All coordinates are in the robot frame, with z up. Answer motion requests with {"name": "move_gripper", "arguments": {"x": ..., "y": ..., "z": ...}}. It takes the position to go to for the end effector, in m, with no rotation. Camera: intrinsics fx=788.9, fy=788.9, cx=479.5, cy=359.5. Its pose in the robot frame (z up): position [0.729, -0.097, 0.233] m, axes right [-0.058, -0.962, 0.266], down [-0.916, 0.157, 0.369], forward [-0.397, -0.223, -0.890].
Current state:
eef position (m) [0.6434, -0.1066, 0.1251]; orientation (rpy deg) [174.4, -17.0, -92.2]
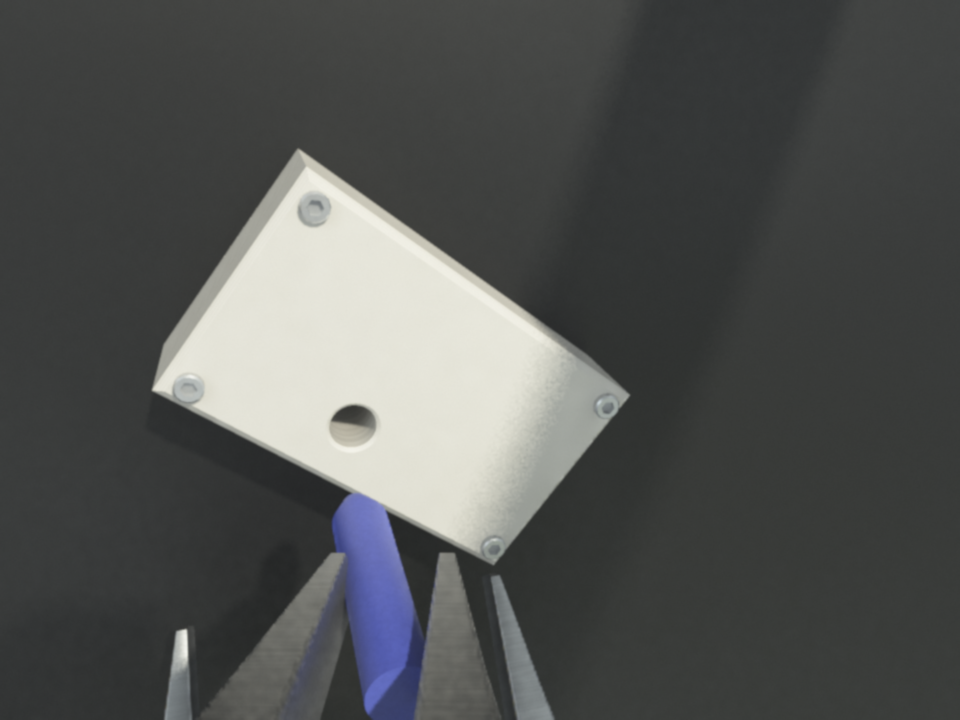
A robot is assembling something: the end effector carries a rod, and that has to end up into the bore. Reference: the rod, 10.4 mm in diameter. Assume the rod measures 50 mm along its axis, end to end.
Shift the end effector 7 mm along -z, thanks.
{"name": "move_gripper", "arguments": {"x": 0.6434, "y": -0.1066, "z": 0.1181}}
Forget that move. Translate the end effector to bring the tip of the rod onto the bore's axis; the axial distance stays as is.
{"name": "move_gripper", "arguments": {"x": 0.6441, "y": -0.1100, "z": 0.1251}}
